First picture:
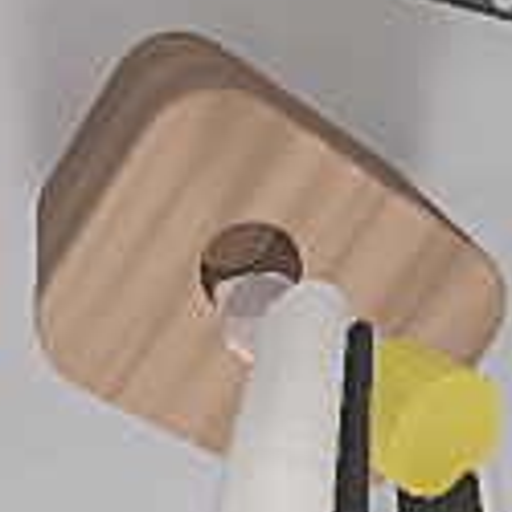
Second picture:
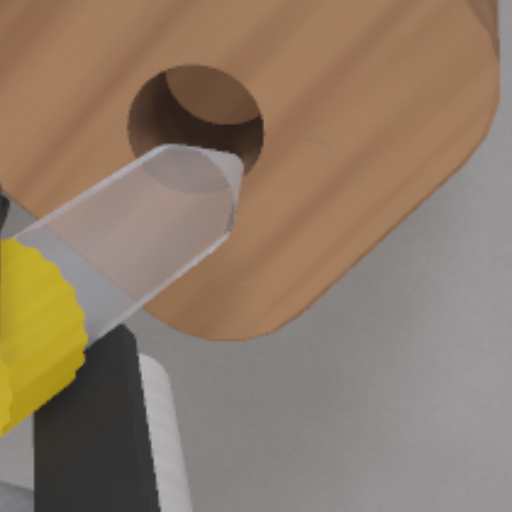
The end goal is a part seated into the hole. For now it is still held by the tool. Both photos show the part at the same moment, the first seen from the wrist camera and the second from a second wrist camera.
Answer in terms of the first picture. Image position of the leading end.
(223, 290)

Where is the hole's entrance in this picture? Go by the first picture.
(251, 270)

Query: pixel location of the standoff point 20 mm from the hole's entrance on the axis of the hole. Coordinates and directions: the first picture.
(278, 325)

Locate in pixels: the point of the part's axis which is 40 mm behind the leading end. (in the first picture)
(398, 404)

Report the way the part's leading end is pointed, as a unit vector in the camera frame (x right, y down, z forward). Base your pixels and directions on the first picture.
[-0.57, -0.39, 0.73]

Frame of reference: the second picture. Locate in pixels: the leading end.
(231, 166)

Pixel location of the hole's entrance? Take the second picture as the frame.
(194, 130)

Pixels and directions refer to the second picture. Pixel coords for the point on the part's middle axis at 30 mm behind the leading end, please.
(67, 280)

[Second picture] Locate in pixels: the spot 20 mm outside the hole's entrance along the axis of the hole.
(158, 207)

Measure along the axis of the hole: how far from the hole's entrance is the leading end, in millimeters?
7.5 mm

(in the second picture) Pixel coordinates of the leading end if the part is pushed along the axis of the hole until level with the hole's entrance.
(241, 139)

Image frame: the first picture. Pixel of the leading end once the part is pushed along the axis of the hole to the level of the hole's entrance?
(216, 271)

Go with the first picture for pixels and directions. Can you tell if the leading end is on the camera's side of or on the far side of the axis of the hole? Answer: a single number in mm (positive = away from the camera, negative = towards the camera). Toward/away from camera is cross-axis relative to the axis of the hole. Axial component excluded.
-2.0

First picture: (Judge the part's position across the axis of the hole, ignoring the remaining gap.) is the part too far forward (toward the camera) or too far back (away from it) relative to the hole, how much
too far forward, 2.0 mm

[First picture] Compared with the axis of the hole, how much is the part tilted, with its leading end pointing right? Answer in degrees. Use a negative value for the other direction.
-18

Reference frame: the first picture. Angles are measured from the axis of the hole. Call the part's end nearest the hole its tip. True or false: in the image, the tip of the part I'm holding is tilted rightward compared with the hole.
False

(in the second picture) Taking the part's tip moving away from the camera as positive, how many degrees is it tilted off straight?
-6°

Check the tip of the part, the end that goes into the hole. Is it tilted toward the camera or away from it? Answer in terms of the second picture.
Toward the camera
